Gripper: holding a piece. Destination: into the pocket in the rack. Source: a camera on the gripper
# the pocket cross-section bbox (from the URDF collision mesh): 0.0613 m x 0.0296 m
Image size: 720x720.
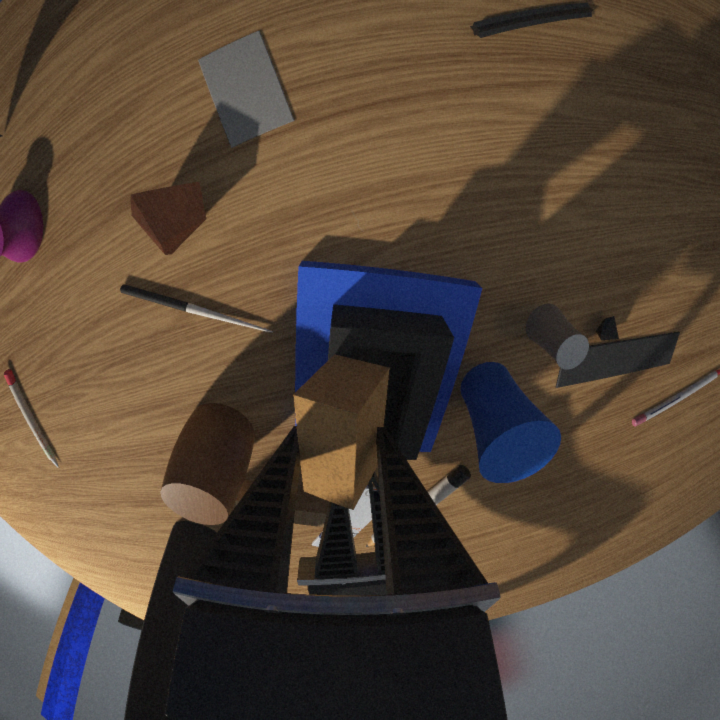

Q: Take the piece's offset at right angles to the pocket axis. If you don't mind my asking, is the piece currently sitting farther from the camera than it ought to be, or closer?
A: closer

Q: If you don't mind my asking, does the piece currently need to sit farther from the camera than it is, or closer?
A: farther

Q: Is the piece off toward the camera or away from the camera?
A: toward the camera

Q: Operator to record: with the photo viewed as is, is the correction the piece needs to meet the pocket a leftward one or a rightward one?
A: Rightward

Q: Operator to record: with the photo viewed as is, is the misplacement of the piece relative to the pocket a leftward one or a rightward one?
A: Leftward

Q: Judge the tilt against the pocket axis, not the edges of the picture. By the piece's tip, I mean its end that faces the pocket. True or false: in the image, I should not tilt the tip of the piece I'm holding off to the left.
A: False

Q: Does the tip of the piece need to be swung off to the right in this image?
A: No.

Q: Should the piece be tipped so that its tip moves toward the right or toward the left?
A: Its tip should move toward the left.

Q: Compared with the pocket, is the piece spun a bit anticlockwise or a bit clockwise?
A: anticlockwise

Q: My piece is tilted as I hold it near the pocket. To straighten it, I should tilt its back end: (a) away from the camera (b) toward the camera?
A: a
